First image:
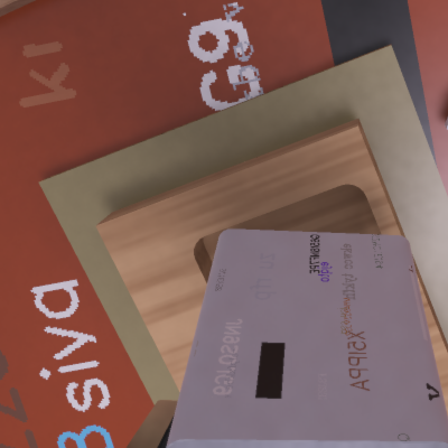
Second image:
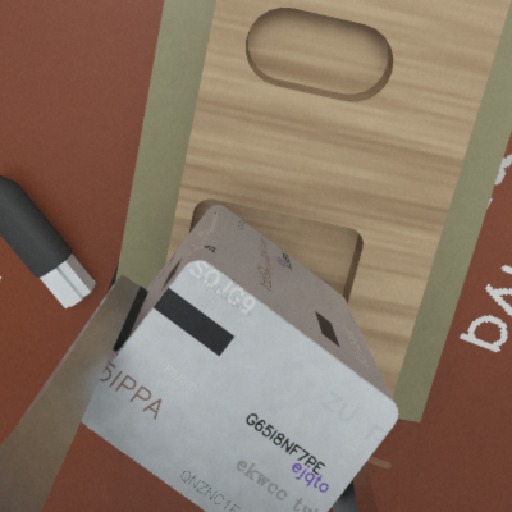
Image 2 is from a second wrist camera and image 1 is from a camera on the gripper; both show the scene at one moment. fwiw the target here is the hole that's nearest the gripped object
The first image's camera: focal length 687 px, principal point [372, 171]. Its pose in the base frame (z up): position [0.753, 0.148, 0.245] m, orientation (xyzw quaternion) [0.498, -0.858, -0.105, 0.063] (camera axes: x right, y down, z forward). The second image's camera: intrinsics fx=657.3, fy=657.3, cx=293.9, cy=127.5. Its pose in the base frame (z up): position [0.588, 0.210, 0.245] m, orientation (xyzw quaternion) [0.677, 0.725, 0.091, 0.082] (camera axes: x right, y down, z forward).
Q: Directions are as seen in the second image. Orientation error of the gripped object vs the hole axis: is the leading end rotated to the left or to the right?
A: left
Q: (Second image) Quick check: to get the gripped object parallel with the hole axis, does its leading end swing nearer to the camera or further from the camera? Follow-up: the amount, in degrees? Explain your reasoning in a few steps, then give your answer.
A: Leading end at [244, 302]
50 mm back along its center line: [242, 366]
If it were straight, that would be at [229, 408]
The difference has a component of 40.0 px nearer to the camera
At about 3.72 px/mm, that's 40.0 / 3.72 = 10.8 mm
Its tail end leans asin(10.8 / 50) = 12° that way, so its leading end points further from the camera
=> 12 degrees nearer
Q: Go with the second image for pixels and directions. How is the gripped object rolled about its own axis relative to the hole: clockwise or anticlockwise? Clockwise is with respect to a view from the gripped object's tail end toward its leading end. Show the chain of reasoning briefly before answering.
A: Across its leading end, its midline runs from [175, 251] to [312, 352]
Matched to the hole, that would run from [159, 285] to [328, 318]
So it's rolled about 26° clockwise
=> clockwise
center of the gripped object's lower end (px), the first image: [312, 290]
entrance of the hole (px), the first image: [299, 273]
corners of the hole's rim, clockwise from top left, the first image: [187, 242], [359, 178], [409, 303], [244, 362]
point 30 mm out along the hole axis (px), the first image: [288, 315]
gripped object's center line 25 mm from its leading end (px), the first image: [311, 348]
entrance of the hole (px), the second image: [268, 273]
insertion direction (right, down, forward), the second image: [0.00, -0.24, 0.97]
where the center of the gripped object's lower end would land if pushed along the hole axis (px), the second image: [248, 272]
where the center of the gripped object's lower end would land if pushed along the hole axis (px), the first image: [317, 264]
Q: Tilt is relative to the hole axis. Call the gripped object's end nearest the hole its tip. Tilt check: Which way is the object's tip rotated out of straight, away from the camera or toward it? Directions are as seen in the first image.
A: The tip is rotated 11° toward the camera.
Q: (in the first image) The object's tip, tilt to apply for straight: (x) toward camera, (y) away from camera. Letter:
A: y
